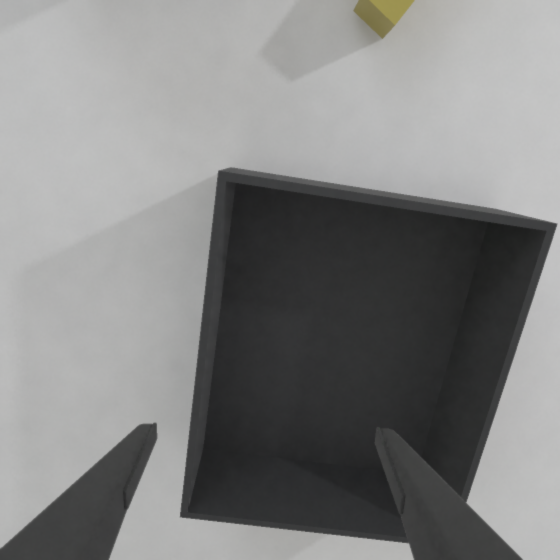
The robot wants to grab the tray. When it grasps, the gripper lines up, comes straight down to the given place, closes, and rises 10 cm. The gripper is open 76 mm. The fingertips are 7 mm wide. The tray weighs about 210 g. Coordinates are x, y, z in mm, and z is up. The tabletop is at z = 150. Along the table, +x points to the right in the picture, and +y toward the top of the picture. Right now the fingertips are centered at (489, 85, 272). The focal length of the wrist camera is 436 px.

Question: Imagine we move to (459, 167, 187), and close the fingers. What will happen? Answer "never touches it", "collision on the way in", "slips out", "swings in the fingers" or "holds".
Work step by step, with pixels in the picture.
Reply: Open fingertips: (127, 176) and (284, 181)
Their height above the table: 37 mm
Way in: a finger hits the tray at (288, 181).
Answer: collision on the way in

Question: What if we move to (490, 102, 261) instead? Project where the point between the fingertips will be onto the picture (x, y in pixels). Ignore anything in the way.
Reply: (269, 371)

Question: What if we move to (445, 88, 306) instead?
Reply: (100, 499)

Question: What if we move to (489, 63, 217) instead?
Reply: (269, 400)

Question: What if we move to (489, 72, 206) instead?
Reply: (269, 374)

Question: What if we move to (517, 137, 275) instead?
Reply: (355, 291)

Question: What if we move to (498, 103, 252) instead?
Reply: (290, 358)

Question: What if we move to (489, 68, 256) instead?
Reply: (267, 444)

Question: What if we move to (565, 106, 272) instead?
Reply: (490, 375)
